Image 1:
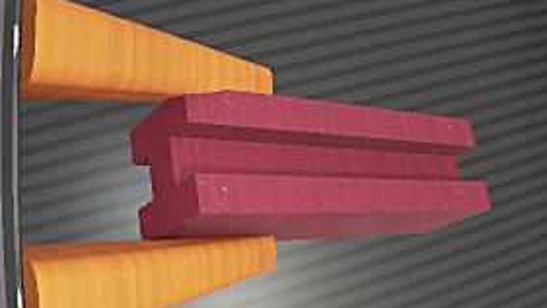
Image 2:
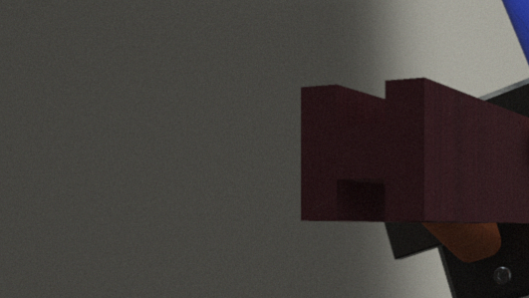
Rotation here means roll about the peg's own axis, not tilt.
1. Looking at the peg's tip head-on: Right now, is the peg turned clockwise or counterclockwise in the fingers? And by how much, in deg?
17.7 degrees clockwise
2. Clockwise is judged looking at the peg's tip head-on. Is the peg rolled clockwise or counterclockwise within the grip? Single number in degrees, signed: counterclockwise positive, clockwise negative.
-17.7
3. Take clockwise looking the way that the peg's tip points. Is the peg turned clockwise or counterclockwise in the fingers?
Counterclockwise
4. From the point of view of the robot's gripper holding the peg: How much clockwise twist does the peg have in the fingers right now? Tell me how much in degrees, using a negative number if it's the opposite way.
-17.7
